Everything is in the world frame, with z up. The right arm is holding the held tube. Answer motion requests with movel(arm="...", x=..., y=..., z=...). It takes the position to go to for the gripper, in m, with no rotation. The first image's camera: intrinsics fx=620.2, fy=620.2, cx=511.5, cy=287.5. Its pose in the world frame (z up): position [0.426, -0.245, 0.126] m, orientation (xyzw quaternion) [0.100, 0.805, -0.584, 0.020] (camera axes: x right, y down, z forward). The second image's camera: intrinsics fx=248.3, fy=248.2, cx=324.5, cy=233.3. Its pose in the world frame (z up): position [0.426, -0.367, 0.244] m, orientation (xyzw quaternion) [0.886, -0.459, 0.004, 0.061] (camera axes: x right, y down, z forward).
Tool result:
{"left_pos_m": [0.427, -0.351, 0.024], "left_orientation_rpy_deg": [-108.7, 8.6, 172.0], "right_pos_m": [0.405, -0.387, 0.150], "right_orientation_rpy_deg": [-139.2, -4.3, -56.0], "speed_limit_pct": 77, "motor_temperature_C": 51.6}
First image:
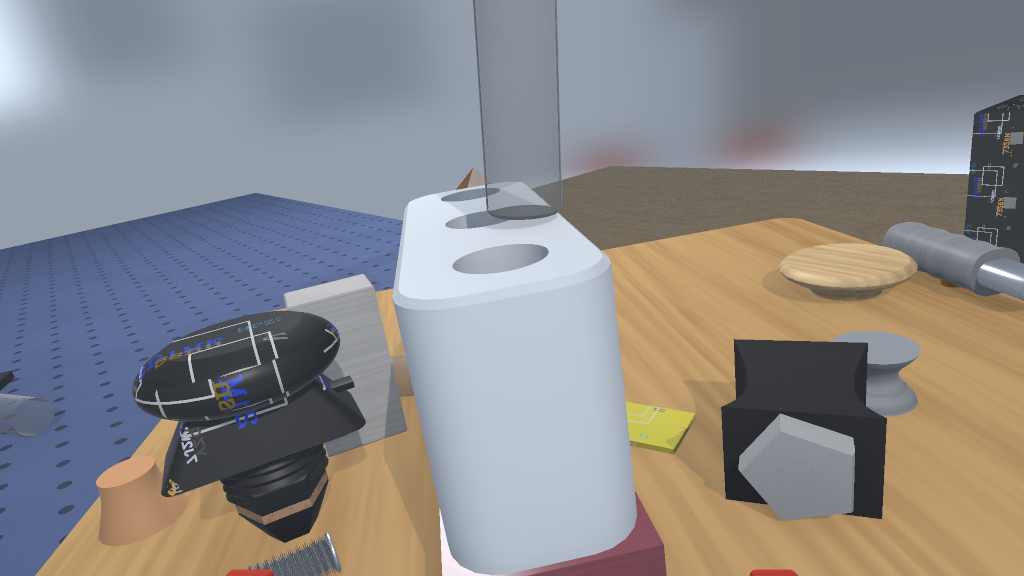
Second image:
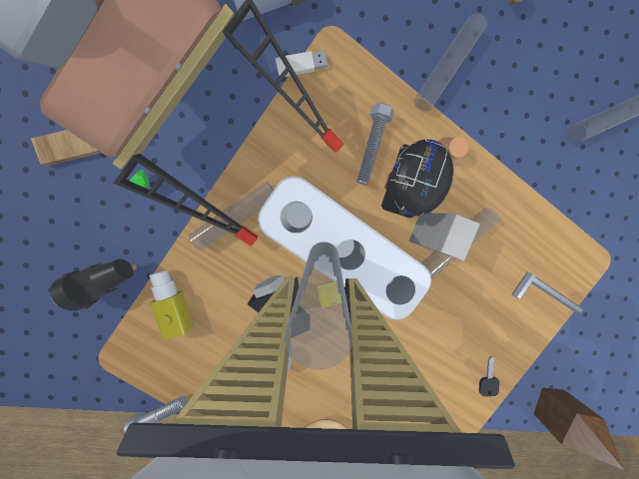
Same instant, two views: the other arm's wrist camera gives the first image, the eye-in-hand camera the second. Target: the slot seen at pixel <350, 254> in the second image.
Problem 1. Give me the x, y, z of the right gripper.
[0.405, -0.387, 0.150]
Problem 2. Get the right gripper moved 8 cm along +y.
movel(arm="right", x=0.405, y=-0.307, z=0.150)
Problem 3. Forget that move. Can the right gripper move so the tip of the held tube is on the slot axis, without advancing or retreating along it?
movel(arm="right", x=0.415, y=-0.401, z=0.150)
